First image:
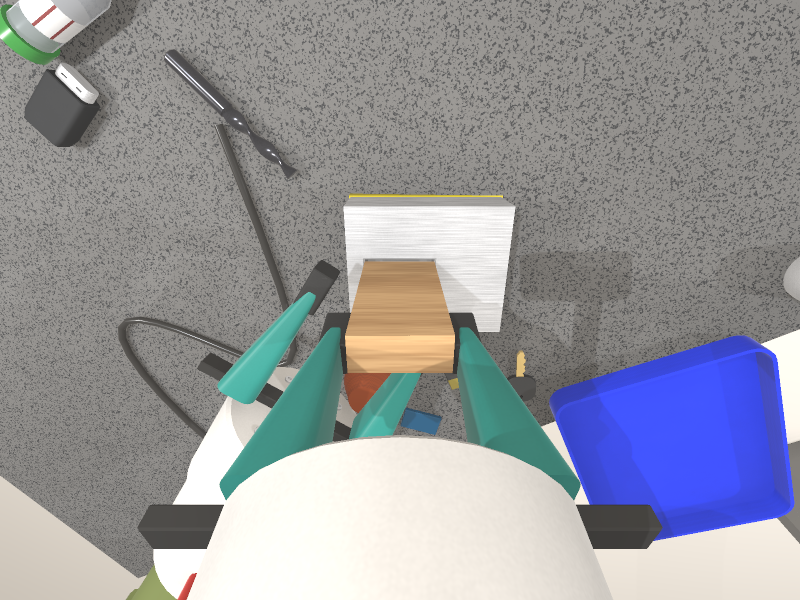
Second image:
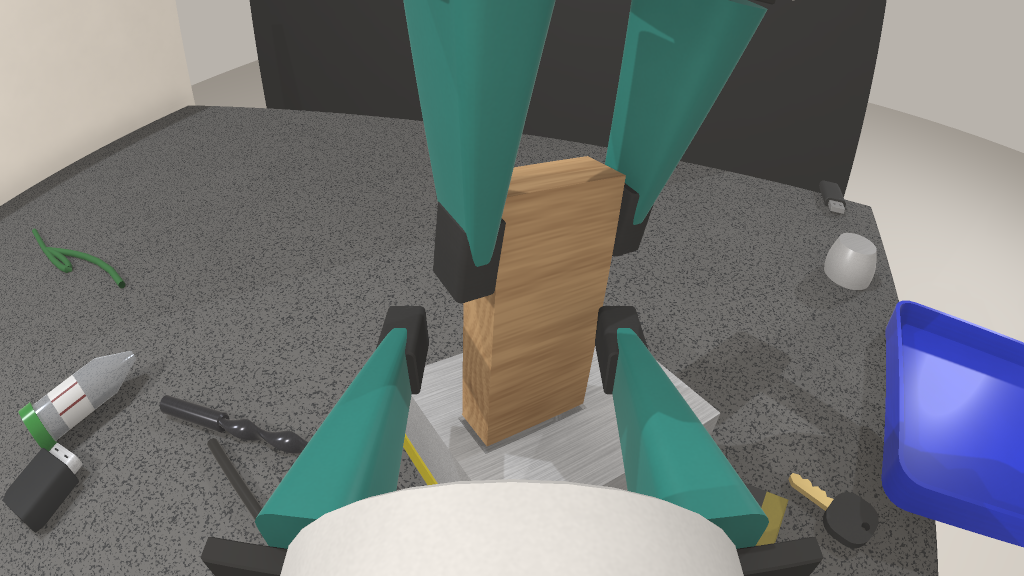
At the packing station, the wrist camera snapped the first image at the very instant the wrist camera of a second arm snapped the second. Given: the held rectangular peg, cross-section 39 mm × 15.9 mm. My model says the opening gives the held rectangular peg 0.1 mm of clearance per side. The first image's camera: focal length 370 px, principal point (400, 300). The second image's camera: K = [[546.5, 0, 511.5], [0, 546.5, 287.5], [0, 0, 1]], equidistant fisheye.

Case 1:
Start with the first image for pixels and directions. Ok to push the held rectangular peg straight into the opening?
Yes. It's lined up and straight, so push it straight in.
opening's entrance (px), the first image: (399, 273)
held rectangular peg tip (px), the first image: (399, 274)
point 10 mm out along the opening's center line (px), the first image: (399, 279)
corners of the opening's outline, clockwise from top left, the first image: (364, 260), (434, 260), (433, 286), (365, 286)
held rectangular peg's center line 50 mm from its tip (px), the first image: (399, 313)
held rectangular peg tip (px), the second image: (524, 409)
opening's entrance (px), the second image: (523, 413)
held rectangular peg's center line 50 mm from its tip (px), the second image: (537, 285)
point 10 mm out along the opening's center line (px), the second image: (526, 392)
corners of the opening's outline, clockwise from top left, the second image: (461, 418), (555, 380), (583, 407), (486, 450)
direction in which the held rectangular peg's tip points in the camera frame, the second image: [-0.06, 0.84, 0.54]
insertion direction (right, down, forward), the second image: [-0.06, 0.84, 0.55]
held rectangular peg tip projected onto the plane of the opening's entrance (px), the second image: (523, 413)
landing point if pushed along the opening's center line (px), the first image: (399, 273)
